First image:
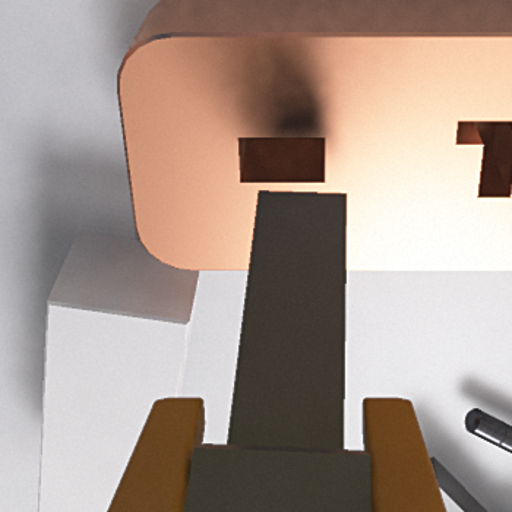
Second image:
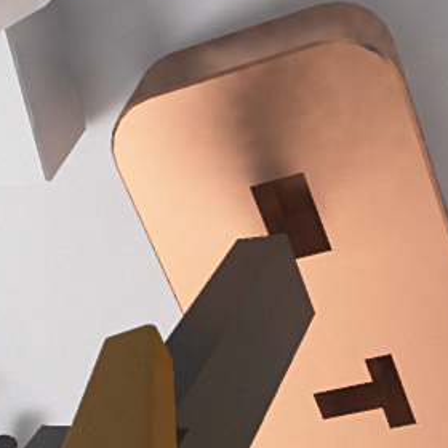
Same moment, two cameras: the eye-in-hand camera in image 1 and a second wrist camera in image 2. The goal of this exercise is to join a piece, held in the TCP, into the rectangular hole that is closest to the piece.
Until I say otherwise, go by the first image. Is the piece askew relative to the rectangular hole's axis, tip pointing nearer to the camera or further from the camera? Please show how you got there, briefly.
Tip at (303, 208)
30 mm back along its center line: (292, 367)
If it were straight, that would be at (301, 330)
The difference has a component of 43.0 px further from the camera
At about 5.17 px/mm, that's 43.0 / 5.17 = 8.3 mm
Its tail end leans asin(8.3 / 30) = 16° that way, so its tip points nearer to the camera
=> Nearer
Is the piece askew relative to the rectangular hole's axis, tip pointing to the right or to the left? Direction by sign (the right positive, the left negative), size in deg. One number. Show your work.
Tip at (303, 208)
30 mm back along its center line: (292, 367)
If it were straight, that would be at (301, 330)
The difference has a component of 7.0 px to the left
At about 6.94 px/mm, that's 7.0 / 6.94 = 1.0 mm
Its tail end leans asin(1.0 / 30) = 2° that way, so its tip points to the right
=> 2
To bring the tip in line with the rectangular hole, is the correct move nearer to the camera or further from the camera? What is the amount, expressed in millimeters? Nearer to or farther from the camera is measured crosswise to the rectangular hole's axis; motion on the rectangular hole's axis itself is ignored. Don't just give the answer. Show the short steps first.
The first image: tip at (303, 208), rectangular hole at (282, 160)
The second image: tip at (276, 276), rectangular hole at (291, 218)
Let g be the gap along the axis, d the offset away from the first image's camera, and s the offset to the right in the first image
s ≈ 4.1 mm
In the first image it looks 8.2 mm out along the axis: 0.52 g + 0.86 d - 0.02 s = 8.2
In the second image it looks -1.6 mm across the axis (right is positive): -0.93 d + 0.35 s = -1.6
Solving: g = 10.5 mm, d = 3.3 mm
=> Nearer, 3.3 mm
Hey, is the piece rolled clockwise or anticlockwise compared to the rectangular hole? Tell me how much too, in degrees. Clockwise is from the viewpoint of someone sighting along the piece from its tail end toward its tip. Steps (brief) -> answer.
Across its tip, its midline runs from (259, 207) to (346, 209)
Matched to the rectangular hole, that would run from (259, 207) to (346, 209)
So it's rolled about 0°
=> 0°
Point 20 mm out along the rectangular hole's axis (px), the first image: (278, 224)
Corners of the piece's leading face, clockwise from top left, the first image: (258, 190), (347, 192), (346, 225), (260, 223)
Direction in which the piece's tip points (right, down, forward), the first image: [0.05, -0.68, 0.73]
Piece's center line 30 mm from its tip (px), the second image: (202, 401)
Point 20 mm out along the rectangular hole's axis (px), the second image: (285, 284)
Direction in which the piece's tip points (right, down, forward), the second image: [0.40, -0.39, 0.83]
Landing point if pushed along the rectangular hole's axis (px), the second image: (279, 242)
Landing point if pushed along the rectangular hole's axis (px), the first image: (303, 176)
